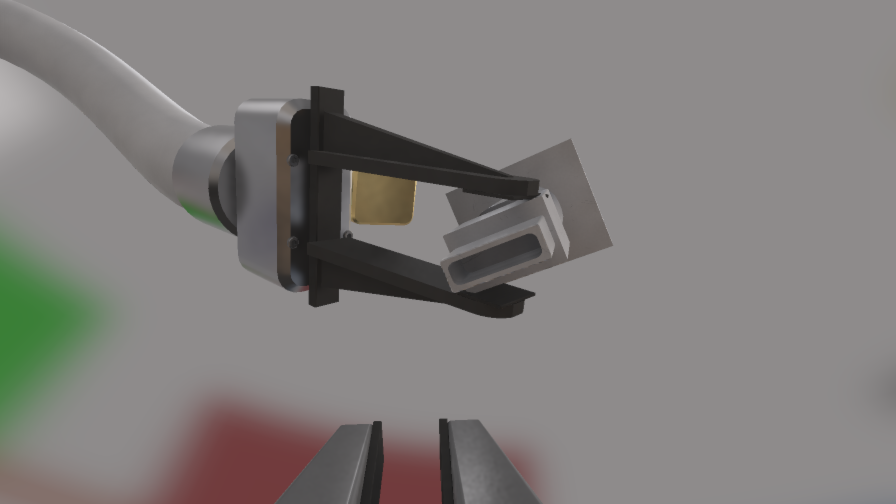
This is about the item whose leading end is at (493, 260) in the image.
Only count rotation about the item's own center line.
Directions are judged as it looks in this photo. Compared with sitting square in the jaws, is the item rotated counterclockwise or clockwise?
counterclockwise
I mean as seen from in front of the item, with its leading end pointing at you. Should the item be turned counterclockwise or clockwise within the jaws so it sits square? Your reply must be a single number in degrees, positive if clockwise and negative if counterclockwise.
29
